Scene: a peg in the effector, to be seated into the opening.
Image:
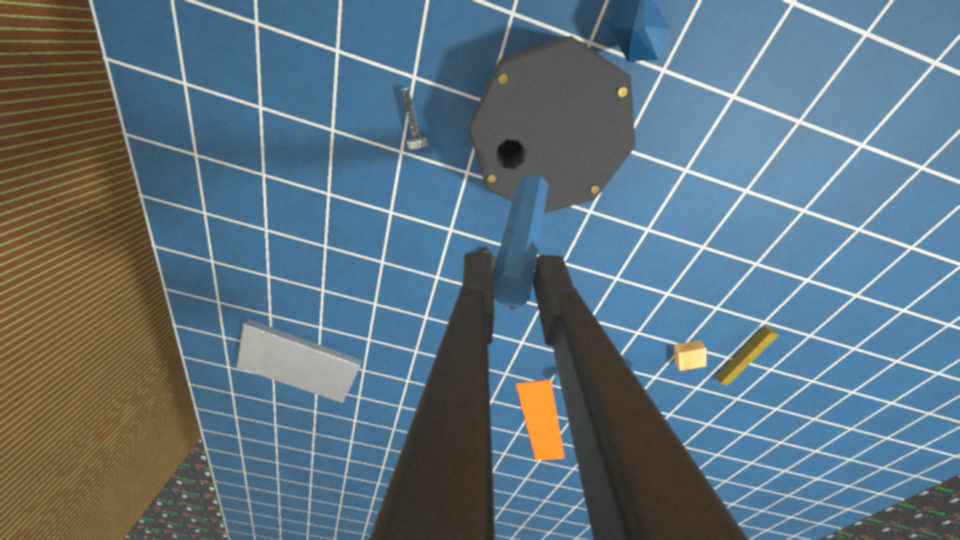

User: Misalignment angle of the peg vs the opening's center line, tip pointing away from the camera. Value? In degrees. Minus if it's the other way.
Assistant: -8
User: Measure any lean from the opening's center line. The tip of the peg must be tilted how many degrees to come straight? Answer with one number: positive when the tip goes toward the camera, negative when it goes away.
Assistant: -8°
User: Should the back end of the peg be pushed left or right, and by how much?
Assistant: Right, 12°
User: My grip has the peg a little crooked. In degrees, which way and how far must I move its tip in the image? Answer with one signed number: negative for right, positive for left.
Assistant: 12°
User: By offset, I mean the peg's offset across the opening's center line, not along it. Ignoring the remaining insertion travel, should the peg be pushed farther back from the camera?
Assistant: No.
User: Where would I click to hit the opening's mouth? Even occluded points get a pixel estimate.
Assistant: (510, 154)
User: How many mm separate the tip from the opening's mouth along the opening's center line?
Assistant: Can't tell exactly from nearly end-on: probably 27 to 51 mm. A side view would help.
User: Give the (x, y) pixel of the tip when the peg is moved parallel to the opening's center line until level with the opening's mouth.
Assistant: (528, 167)
